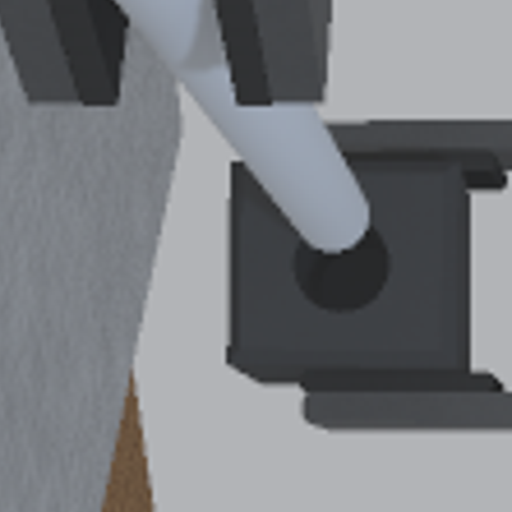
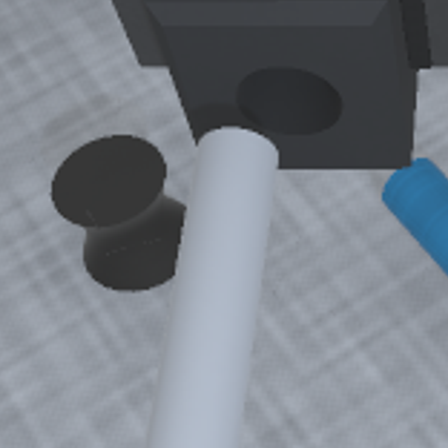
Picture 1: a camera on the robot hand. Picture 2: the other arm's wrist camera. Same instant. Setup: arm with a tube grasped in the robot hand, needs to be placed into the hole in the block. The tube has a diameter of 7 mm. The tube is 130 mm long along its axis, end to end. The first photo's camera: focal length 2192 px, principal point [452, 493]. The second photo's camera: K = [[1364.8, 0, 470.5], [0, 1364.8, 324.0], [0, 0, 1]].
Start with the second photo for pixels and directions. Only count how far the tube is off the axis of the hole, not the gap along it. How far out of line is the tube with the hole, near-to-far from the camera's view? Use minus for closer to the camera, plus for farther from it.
+1 mm

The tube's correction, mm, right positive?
4 mm

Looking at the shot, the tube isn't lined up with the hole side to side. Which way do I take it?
Right

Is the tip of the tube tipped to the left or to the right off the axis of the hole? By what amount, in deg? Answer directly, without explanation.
0°
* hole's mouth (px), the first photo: [341, 264]
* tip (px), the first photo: [332, 215]
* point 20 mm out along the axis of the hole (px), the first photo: [315, 232]
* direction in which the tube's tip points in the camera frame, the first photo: [0.06, 0.04, 1.00]
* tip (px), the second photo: [238, 153]
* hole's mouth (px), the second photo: [289, 102]
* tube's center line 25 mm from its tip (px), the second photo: [197, 412]
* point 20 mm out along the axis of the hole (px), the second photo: [263, 297]
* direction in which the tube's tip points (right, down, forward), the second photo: [0.04, -0.86, 0.50]
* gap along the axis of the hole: 5 mm
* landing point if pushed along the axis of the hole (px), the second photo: [245, 104]
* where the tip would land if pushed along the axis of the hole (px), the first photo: [339, 224]
